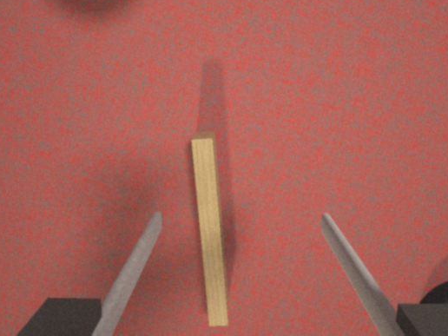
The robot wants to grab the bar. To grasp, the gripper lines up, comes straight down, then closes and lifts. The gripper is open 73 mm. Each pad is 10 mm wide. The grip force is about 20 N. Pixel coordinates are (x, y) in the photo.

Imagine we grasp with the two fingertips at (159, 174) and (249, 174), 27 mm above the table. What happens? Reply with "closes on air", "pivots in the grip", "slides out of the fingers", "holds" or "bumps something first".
holds
